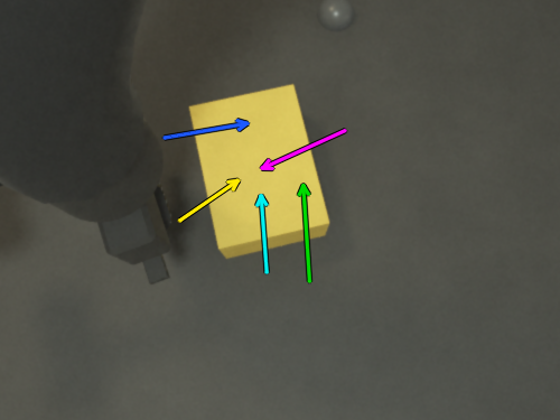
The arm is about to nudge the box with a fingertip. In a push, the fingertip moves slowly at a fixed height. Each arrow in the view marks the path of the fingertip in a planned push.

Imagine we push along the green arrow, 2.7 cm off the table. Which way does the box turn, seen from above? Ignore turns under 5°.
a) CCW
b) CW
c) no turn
a

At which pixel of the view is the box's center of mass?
[259, 173]

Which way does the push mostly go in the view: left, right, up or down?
up

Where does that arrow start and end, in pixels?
From [309, 281] to [303, 185]
